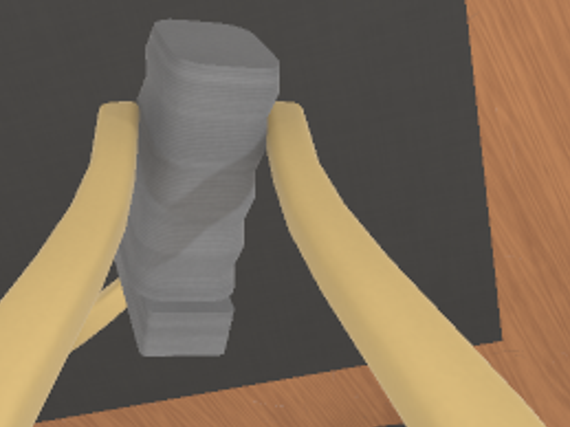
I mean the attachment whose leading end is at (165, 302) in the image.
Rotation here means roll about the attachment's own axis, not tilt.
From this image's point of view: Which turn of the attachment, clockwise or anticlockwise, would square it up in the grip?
clockwise
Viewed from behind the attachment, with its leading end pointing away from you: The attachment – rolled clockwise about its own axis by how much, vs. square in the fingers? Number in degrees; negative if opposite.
-12.8
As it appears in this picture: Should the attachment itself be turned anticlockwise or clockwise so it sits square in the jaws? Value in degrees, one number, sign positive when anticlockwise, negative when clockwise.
-12.8
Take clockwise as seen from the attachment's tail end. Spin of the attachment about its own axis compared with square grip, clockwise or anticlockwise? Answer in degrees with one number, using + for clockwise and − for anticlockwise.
-12.8
